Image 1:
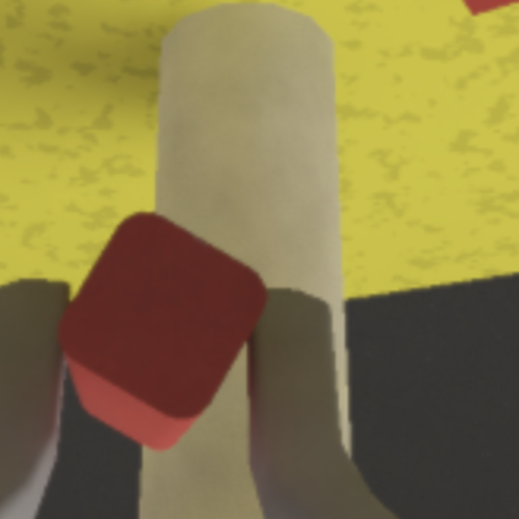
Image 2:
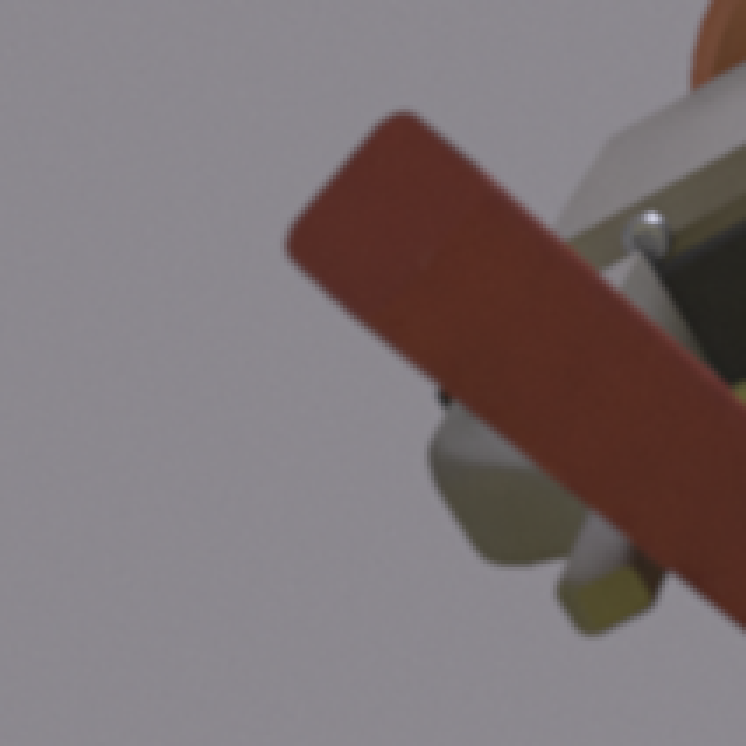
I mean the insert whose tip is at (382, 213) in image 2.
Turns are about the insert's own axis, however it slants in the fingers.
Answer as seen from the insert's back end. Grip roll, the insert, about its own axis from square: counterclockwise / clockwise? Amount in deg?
clockwise, 28 degrees
